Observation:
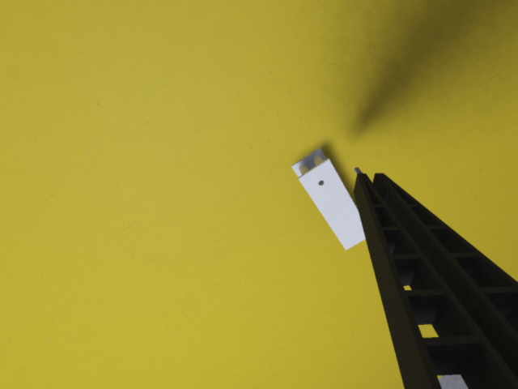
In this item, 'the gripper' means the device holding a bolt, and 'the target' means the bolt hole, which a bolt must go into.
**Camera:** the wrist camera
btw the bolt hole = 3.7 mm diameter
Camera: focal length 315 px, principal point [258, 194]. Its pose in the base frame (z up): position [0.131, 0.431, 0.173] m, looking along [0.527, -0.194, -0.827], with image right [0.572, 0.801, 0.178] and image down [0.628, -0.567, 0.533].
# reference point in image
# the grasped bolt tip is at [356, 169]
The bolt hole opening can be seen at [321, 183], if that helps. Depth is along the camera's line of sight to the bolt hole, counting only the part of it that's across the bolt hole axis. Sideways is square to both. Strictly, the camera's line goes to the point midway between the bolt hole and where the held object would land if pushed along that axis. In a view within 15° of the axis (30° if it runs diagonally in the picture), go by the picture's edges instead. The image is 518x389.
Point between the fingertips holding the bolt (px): [368, 182]
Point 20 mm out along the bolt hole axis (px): [333, 201]
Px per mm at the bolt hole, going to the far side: 1.3
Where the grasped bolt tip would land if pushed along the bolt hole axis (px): [349, 162]
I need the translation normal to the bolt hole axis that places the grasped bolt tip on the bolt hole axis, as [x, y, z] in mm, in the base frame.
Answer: [0.9, -20.8, 0.0]
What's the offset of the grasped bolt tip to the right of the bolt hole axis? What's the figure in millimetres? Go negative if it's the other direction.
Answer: 21
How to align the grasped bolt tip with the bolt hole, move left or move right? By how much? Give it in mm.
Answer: 21 mm left
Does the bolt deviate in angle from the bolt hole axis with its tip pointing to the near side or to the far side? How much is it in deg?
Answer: Hard to tell from this view: somewhere between 7° to the near side and 28° to the far side. I'd look again from closer, or from another side.
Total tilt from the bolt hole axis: 9°
